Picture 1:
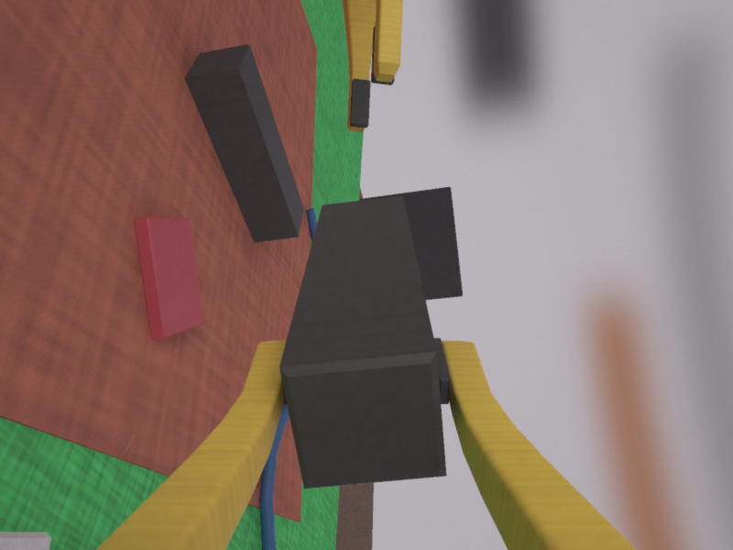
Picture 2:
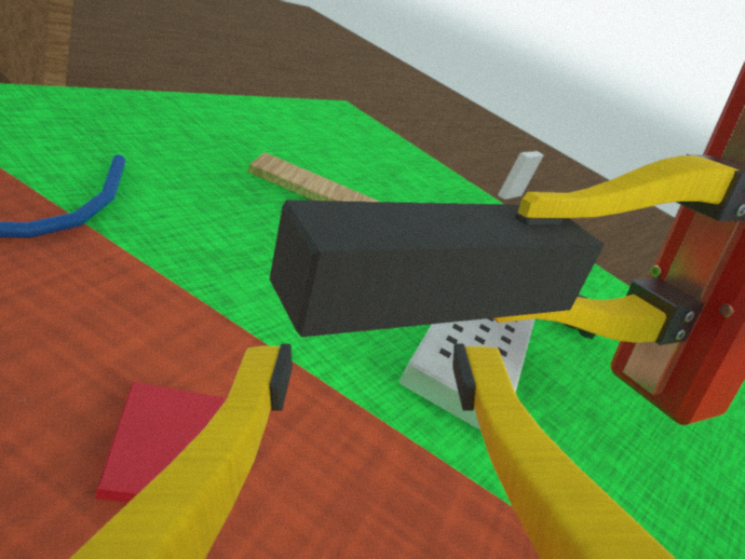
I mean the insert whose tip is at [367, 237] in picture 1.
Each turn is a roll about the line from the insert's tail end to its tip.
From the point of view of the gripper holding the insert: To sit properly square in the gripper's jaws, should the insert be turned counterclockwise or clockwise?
clockwise
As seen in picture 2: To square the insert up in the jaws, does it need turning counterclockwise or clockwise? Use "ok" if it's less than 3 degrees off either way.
counterclockwise
